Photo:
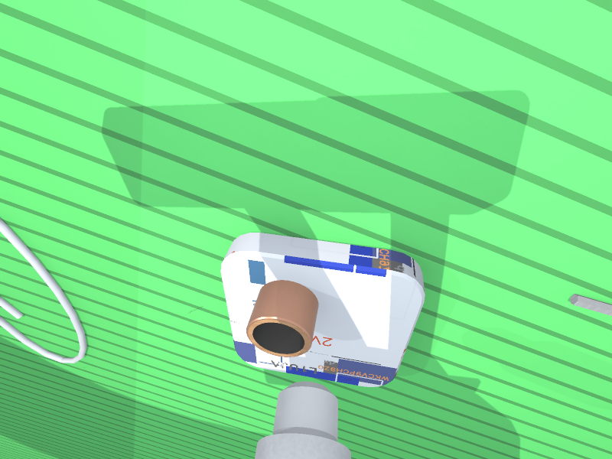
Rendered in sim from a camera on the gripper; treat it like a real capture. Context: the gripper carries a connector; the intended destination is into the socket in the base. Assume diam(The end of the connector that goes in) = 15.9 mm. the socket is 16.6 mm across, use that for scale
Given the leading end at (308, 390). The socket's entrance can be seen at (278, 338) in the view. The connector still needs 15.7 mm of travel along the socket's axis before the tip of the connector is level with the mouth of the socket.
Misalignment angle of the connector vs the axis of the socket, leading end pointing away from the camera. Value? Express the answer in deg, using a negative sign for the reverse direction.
-2
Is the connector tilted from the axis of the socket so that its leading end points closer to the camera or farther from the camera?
closer
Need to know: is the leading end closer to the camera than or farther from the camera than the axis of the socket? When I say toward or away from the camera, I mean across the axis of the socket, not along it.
closer
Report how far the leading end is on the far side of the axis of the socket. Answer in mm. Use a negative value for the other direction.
-4.1
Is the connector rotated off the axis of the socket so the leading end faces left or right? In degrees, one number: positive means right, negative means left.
-5
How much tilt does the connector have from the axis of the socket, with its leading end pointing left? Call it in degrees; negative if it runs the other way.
5
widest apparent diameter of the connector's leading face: 41 px
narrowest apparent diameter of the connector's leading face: 18 px
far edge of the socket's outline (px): (276, 352)
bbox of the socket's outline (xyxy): [252, 322, 304, 353]
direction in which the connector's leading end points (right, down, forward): [0.09, -0.66, 0.74]
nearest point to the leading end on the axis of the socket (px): (265, 388)
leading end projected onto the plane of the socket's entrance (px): (317, 340)
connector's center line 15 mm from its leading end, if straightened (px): (298, 453)
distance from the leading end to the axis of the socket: 12.4 mm
